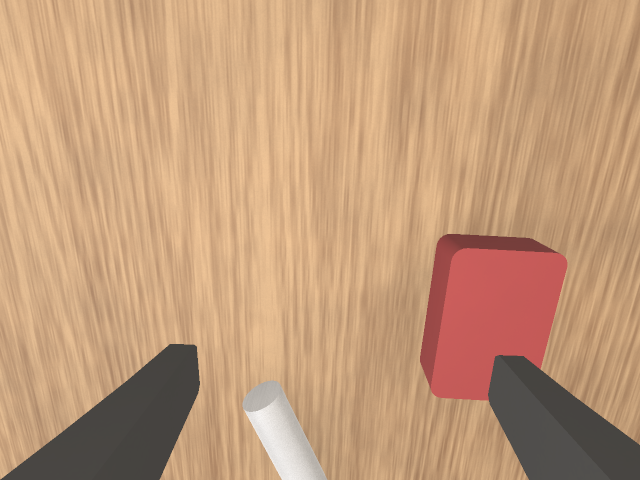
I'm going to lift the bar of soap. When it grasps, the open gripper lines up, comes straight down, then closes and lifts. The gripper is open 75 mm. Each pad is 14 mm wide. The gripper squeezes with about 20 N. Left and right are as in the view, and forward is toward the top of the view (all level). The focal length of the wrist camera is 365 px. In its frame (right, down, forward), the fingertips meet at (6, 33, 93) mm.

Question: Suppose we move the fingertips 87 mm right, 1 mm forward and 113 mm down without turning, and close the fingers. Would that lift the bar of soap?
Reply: Yes
